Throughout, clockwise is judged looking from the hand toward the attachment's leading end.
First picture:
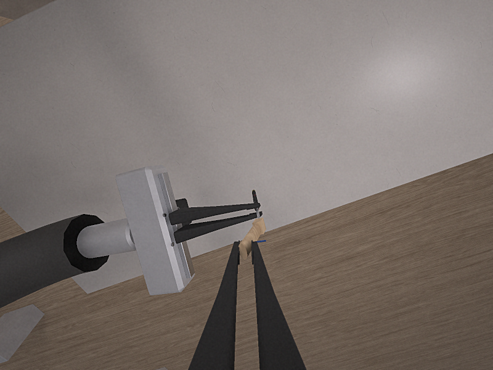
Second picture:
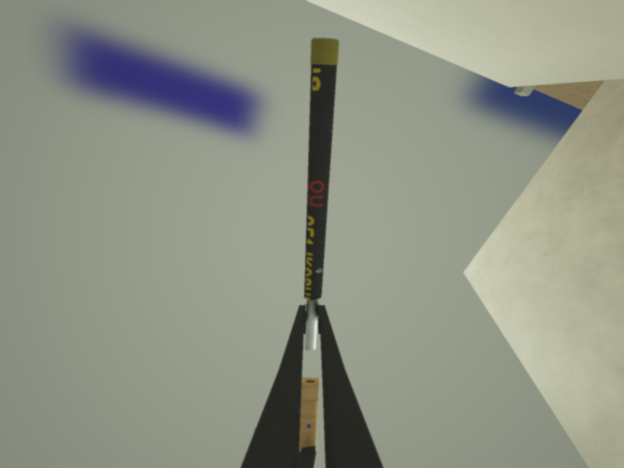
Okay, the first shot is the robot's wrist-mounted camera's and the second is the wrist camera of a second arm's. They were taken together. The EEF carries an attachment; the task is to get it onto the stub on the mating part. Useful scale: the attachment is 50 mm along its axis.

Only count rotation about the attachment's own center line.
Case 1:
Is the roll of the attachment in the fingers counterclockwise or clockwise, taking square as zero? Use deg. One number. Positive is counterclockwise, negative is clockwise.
+15
